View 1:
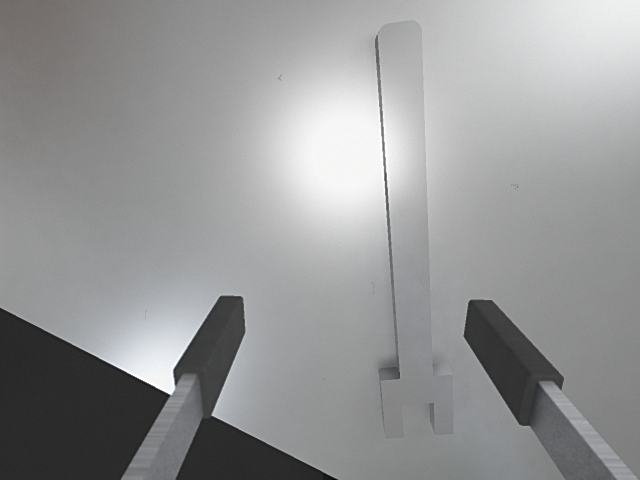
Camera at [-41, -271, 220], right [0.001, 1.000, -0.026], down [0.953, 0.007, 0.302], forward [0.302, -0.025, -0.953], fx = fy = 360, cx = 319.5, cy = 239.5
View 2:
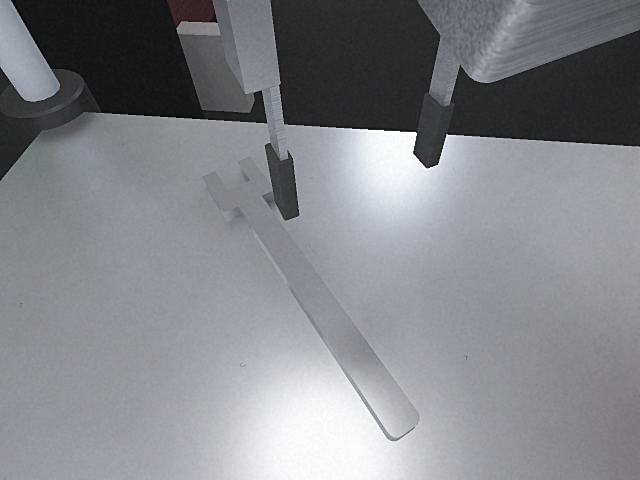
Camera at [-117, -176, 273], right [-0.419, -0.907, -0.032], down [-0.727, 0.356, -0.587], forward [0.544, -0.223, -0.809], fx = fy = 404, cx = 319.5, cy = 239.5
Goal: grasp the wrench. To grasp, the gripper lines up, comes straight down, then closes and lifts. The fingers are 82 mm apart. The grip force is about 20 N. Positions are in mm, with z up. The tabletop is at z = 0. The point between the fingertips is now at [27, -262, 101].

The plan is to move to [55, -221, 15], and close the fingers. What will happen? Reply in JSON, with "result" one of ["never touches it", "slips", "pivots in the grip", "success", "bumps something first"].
{"result": "never touches it"}
